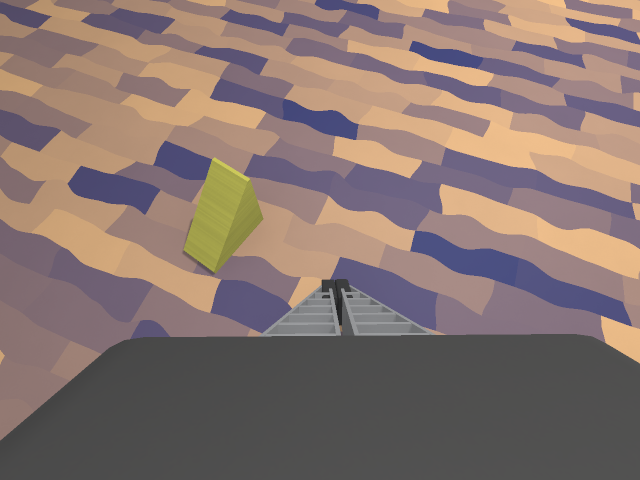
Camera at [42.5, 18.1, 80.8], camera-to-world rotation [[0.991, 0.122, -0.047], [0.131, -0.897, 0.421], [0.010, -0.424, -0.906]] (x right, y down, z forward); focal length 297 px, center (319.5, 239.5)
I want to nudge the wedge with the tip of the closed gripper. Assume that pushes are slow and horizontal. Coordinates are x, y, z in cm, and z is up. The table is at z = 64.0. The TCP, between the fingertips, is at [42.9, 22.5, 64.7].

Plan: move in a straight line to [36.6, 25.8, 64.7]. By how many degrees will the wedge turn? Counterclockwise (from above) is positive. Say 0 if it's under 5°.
0

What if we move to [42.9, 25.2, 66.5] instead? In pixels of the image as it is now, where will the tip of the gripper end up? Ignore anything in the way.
[341, 234]

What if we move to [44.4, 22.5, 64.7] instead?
[362, 296]

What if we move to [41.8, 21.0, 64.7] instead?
[311, 316]

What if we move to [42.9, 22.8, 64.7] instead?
[335, 288]

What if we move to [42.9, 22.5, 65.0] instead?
[334, 290]
